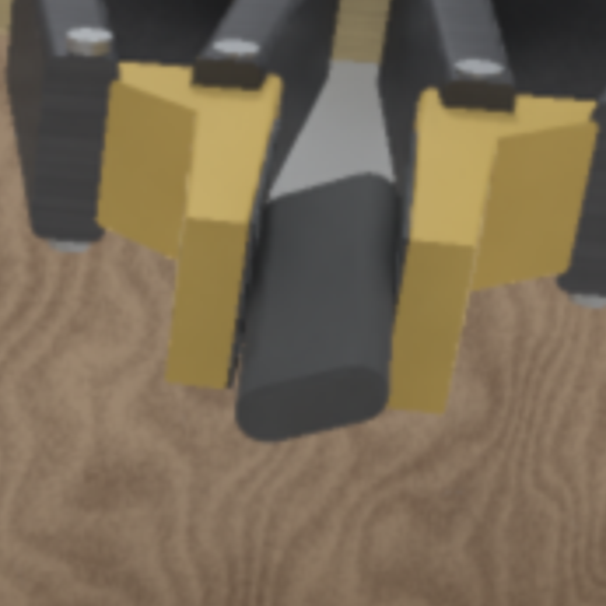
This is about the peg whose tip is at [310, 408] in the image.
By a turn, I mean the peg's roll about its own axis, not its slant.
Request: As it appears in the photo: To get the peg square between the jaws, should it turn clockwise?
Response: yes
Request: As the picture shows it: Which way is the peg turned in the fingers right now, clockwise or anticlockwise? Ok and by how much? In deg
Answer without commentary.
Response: anticlockwise, 23°
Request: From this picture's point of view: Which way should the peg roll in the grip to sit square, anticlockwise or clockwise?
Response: clockwise
